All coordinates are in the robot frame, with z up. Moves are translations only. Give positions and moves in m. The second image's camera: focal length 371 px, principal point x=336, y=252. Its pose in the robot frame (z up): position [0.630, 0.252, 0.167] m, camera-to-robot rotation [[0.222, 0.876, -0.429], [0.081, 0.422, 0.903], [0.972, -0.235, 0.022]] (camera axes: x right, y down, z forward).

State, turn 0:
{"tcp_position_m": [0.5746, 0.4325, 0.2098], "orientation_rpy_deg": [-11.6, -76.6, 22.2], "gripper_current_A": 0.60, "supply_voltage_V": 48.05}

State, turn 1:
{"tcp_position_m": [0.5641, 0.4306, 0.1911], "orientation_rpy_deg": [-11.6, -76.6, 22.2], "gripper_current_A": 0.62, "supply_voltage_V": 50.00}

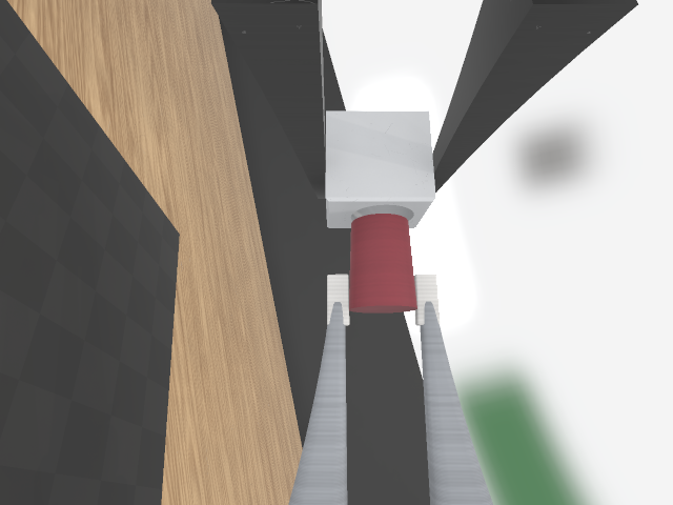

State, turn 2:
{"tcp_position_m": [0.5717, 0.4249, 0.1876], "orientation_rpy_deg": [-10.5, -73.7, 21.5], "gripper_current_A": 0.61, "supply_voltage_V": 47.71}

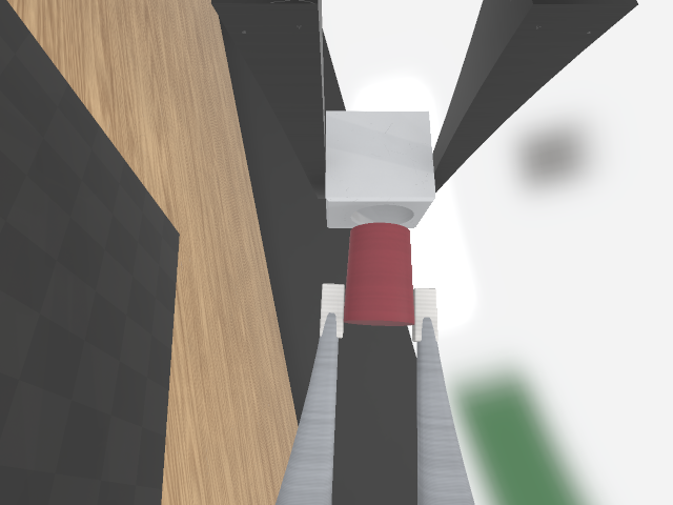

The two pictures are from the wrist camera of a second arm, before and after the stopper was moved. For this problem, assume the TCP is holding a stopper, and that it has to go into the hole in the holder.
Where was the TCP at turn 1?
[0.5641, 0.4306, 0.1911]
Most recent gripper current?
0.61 A
